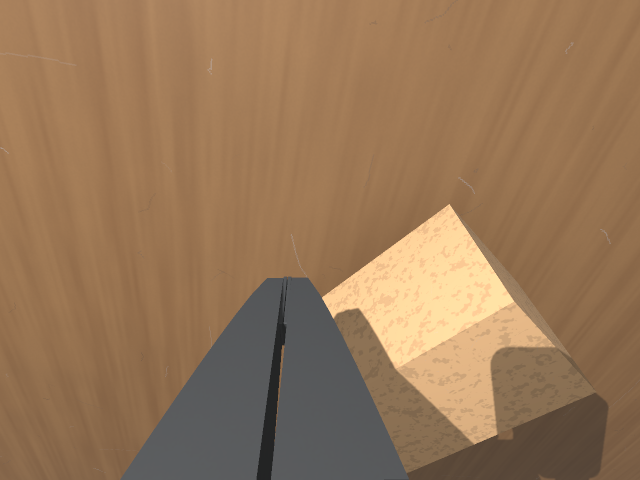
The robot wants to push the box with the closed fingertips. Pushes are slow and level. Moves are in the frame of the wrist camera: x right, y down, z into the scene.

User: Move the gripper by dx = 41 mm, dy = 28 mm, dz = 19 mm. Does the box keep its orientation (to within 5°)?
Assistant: Yes.
